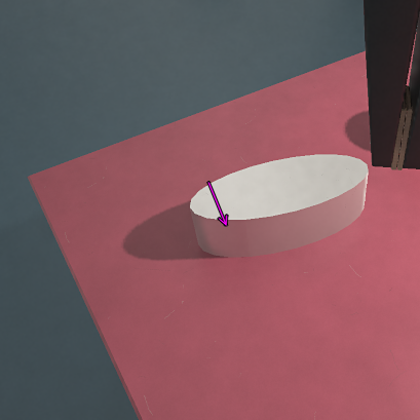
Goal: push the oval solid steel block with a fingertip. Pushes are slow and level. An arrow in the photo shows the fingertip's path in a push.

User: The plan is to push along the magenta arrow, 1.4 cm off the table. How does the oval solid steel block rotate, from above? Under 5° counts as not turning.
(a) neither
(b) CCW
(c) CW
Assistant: b

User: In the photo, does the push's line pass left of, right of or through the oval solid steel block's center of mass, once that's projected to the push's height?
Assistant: Left of it

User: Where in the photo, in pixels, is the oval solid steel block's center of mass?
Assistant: [283, 203]

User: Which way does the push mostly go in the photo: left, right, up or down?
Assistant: down

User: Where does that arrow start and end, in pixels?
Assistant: From [208, 182] to [225, 224]
